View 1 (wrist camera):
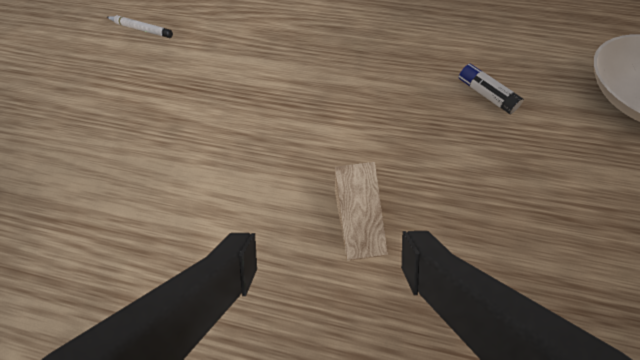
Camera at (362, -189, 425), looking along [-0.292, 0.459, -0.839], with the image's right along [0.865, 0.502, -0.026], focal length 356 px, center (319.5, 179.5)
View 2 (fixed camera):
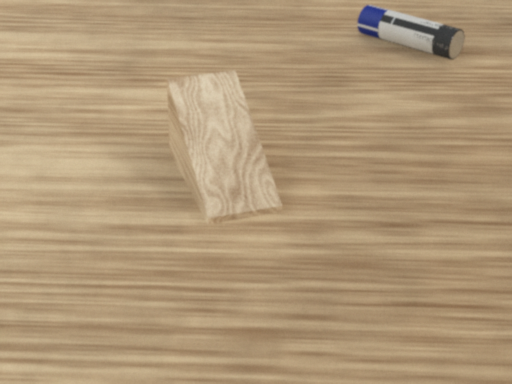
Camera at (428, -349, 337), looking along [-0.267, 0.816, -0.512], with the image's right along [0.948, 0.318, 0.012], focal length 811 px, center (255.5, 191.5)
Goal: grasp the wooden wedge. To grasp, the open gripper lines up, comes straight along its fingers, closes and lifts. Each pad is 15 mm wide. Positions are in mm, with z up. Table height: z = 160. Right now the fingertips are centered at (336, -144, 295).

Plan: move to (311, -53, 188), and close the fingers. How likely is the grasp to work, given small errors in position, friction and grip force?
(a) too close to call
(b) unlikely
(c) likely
a

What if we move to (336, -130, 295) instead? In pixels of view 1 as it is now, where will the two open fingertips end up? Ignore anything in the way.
(276, 222) and (415, 221)

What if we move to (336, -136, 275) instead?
(274, 254) and (400, 253)

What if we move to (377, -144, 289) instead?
(349, 308) and (503, 307)

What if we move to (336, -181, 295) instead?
(193, 340) and (358, 340)

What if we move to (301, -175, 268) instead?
(160, 295) and (287, 294)

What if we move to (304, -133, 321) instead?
(189, 158) and (342, 156)

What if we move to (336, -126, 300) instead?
(279, 210) and (421, 208)
